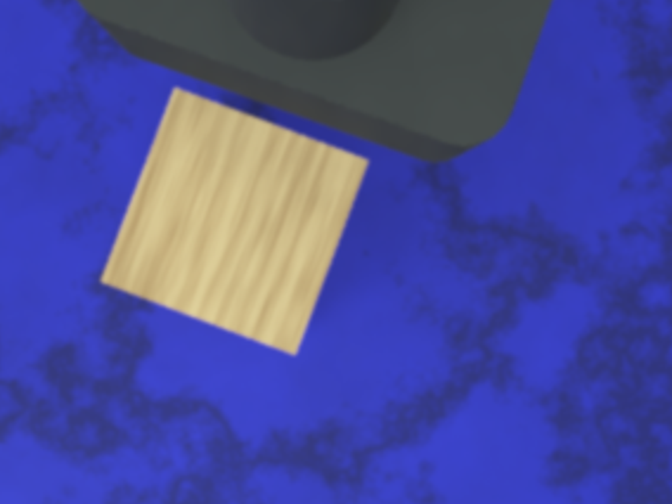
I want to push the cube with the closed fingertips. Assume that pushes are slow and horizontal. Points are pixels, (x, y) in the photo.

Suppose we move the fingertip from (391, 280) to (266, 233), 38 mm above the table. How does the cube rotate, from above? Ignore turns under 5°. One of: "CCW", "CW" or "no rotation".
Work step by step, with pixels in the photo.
In the photo, it goes mostly left.
The center of mass is at (242, 222).
The push's line passes through the center of mass.
Pushing left, through the center of mass, slides it with almost no turn.
Answer: no rotation
